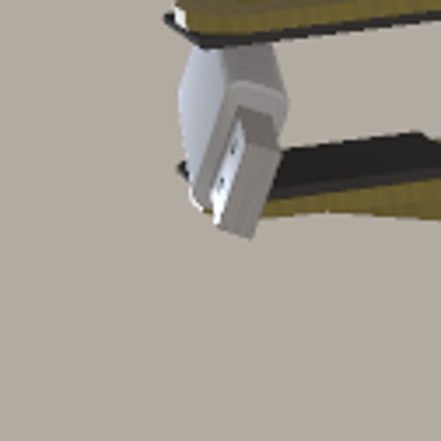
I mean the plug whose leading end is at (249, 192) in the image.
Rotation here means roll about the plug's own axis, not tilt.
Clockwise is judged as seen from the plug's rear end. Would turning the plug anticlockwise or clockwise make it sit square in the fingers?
Clockwise
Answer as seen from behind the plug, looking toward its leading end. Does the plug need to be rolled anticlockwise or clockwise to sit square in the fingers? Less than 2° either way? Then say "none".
Clockwise
